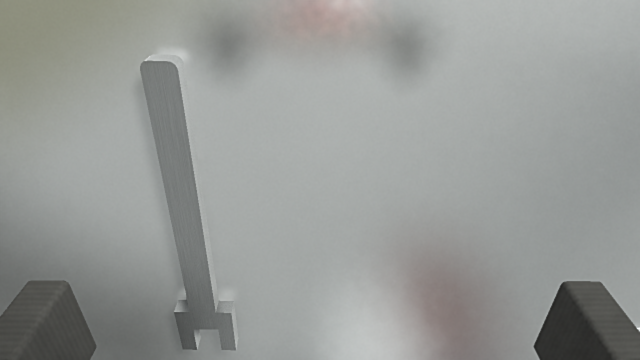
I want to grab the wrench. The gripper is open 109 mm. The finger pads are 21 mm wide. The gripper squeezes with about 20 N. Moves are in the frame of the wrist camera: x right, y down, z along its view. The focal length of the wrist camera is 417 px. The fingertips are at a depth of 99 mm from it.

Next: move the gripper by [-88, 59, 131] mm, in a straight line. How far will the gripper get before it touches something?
All the way

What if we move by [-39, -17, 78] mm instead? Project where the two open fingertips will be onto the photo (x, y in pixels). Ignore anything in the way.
[97, 215] and [354, 216]

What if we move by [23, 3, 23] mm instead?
[207, 301] and [580, 301]

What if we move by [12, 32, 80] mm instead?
[217, 328] and [472, 328]

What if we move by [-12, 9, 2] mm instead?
[39, 350] and [491, 350]

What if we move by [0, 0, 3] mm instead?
[92, 311] and [537, 311]

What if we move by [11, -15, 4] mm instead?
[140, 249] and [581, 250]

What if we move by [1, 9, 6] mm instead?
[103, 343] and [535, 343]
